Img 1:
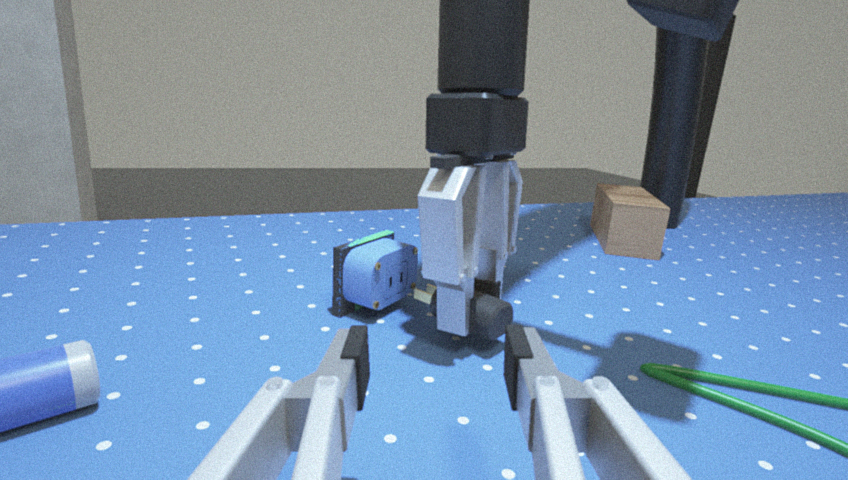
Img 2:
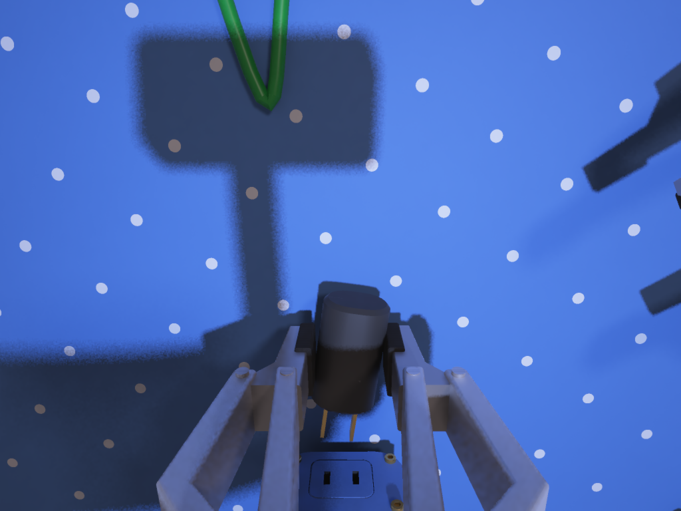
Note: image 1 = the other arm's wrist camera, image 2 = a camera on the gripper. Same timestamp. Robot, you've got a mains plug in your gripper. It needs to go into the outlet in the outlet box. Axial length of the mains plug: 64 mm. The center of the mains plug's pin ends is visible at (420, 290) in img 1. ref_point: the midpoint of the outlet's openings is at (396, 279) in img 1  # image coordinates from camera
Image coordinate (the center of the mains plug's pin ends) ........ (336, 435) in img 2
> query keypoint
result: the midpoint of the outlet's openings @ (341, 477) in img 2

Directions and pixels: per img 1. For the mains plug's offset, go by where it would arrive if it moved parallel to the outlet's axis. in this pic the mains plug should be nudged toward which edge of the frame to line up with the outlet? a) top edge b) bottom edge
a
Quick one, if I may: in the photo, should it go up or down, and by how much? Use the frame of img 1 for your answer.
Up, 2 mm
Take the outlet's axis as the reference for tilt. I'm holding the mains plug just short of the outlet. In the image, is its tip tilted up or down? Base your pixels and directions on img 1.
Up
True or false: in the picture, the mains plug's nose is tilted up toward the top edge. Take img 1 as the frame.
True
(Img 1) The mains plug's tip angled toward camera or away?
away
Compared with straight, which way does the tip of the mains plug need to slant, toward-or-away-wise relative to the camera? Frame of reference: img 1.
Toward the camera
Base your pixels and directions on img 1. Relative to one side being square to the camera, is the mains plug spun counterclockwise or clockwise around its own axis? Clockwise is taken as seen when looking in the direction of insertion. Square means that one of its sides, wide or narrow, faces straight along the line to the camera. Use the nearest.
counterclockwise
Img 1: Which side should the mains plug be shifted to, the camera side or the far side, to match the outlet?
The camera side, 3 mm.
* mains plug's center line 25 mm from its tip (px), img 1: (450, 301)
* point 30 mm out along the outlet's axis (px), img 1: (433, 290)
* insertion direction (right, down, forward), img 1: [-0.85, -0.20, 0.49]
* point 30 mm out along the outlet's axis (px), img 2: (340, 418)
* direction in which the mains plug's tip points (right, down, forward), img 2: [-0.13, 0.96, 0.25]
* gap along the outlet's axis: 19 mm
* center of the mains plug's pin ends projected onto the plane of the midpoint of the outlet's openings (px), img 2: (337, 471)
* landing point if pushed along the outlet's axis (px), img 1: (397, 283)
